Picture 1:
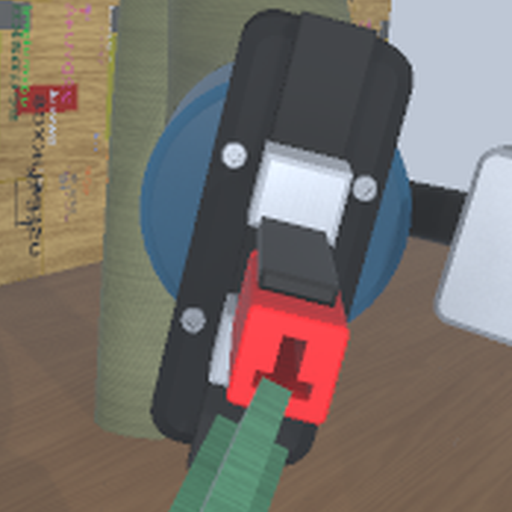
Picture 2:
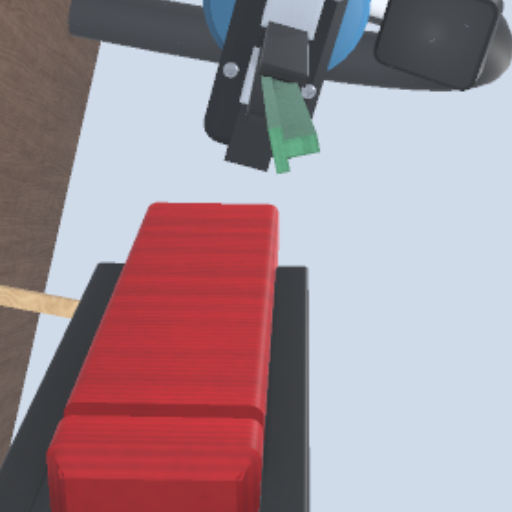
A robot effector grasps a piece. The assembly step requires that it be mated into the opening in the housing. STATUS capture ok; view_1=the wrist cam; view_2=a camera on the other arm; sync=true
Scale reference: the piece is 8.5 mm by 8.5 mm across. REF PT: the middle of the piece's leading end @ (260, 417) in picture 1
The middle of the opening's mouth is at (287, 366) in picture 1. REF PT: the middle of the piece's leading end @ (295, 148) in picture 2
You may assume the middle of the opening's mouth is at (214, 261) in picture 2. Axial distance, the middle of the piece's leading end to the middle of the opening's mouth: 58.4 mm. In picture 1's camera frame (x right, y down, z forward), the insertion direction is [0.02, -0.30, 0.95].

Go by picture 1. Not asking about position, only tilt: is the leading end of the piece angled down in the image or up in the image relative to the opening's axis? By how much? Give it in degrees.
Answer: 2° up
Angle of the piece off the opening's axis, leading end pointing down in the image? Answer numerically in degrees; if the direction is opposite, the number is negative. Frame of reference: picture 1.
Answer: -2
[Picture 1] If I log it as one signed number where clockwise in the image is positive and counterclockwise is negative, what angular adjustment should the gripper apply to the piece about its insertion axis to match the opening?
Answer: -11°
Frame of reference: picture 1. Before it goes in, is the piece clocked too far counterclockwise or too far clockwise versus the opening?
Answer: clockwise
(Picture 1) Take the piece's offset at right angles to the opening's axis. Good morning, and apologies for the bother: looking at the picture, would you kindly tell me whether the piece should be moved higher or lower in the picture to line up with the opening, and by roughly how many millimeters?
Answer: Lower, by 10.3 mm
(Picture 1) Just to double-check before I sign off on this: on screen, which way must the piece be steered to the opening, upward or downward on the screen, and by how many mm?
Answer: Downward, 10.3 mm
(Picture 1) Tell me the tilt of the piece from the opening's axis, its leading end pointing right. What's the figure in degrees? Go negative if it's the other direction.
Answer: 8
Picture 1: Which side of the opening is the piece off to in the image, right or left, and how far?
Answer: Left, 4.0 mm
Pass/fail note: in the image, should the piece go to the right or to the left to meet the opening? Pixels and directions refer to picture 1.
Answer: To the right
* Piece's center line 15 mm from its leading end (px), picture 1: (240, 467)
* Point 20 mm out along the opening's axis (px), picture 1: (290, 406)
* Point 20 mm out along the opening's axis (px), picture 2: (227, 196)
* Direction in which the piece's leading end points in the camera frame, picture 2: [0.06, 0.19, -0.98]
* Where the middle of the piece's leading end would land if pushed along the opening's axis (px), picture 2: (290, 310)
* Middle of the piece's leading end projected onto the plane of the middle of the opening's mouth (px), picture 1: (260, 296)
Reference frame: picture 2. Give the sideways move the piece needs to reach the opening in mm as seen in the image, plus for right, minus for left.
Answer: -9.6 mm
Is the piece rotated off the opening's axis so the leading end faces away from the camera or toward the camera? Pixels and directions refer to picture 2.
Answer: Toward
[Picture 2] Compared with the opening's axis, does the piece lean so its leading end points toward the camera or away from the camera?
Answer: Toward
